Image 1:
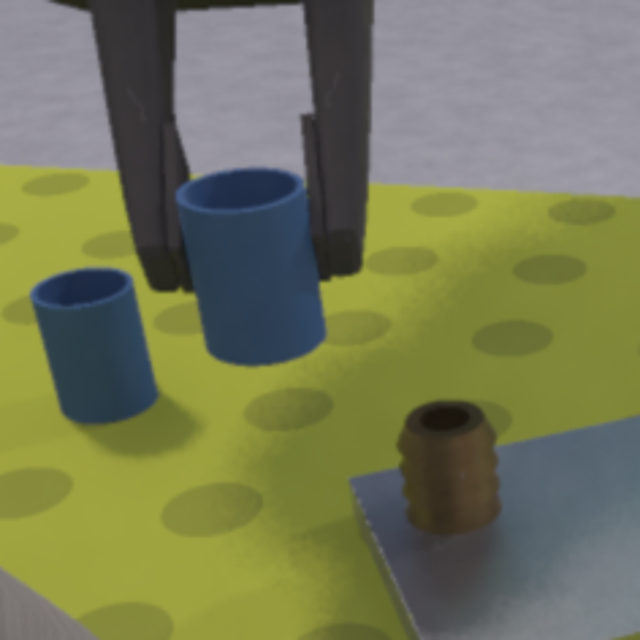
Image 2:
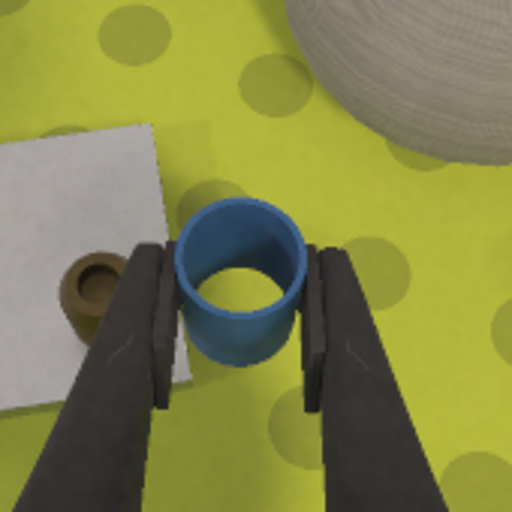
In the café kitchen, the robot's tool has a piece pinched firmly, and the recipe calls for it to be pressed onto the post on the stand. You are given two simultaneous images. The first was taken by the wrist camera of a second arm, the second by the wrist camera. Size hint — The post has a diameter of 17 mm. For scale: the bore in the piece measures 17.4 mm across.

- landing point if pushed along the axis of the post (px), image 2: [238, 335]
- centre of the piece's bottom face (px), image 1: [266, 340]
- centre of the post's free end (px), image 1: [444, 418]
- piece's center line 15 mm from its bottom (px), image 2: [240, 283]
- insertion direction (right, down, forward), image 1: [0.01, 0.84, 0.54]
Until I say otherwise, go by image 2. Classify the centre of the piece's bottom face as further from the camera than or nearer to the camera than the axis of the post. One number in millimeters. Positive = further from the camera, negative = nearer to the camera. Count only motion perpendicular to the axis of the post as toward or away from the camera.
-16.1
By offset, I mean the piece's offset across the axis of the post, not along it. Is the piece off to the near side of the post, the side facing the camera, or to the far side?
near
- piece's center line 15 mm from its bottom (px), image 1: [252, 256]
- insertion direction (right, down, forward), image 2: [-0.01, 0.34, 0.94]
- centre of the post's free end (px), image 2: [98, 283]
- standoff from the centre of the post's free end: 12.9 mm
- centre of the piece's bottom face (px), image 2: [239, 313]
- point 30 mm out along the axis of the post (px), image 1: [427, 252]
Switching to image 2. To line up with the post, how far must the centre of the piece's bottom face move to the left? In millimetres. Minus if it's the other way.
24.3
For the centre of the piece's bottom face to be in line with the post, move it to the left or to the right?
left
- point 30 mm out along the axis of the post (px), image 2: [72, 217]
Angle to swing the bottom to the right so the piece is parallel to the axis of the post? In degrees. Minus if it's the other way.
0
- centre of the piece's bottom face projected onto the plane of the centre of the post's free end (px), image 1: [278, 407]
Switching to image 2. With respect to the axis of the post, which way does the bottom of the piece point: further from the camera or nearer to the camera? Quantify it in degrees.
0°
